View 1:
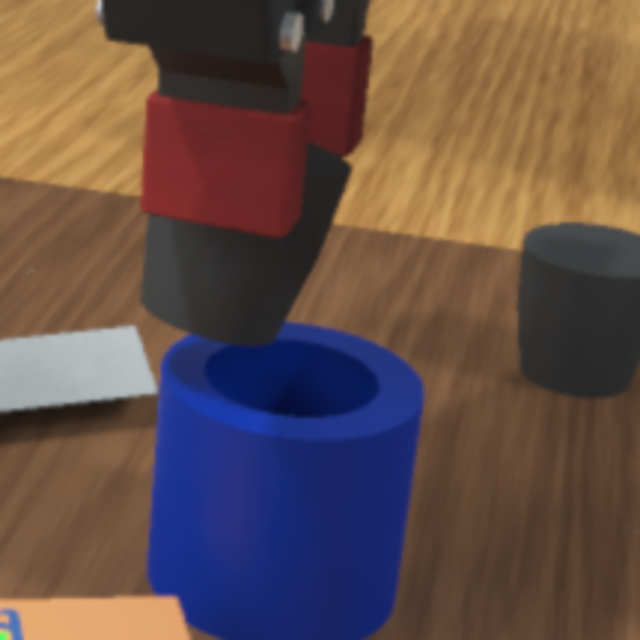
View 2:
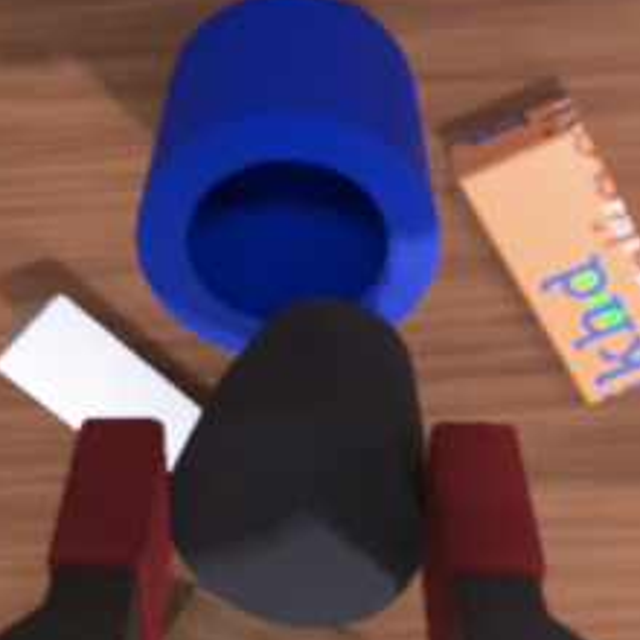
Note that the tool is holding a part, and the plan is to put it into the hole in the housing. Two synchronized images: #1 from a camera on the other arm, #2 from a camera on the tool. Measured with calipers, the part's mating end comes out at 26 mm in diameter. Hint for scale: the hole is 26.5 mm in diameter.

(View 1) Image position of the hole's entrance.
(290, 376)
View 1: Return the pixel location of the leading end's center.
(208, 316)
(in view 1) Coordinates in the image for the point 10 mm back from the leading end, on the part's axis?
(226, 256)
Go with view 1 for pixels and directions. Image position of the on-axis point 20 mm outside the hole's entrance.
(303, 257)
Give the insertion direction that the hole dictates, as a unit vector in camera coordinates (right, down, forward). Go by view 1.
[0.00, 0.92, 0.39]
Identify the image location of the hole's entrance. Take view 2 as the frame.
(287, 245)
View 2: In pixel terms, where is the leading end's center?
(331, 369)
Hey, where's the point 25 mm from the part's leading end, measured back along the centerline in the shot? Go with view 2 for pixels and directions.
(296, 505)
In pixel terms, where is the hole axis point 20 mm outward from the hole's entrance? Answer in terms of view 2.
(283, 352)
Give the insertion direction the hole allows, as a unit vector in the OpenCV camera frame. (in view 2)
[0.02, -0.48, 0.88]
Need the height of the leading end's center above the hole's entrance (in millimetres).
10.0 mm
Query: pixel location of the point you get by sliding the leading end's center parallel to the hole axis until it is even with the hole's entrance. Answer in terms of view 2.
(330, 317)
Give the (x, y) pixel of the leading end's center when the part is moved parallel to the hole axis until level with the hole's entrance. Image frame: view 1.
(203, 375)
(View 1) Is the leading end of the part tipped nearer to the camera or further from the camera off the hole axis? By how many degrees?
Nearer, 7 deg
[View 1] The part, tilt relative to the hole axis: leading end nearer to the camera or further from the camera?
Nearer
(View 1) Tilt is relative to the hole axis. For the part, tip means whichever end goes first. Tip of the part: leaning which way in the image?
Left
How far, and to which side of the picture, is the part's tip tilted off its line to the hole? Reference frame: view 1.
11° to the left
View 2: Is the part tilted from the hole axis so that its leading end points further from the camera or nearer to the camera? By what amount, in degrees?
Further, 9 deg
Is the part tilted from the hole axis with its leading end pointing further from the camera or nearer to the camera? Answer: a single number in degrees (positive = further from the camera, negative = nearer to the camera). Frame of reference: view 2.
9
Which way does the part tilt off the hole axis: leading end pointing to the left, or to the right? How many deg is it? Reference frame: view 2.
Right, 10 deg
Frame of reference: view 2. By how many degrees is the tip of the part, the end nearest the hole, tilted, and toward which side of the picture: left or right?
10° to the right
